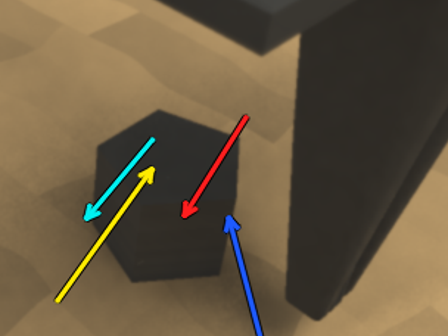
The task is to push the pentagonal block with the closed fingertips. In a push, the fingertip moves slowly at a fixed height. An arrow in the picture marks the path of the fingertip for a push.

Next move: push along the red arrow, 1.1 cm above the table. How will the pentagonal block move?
It slides, and turns clockwise by about 30° (seen from above).
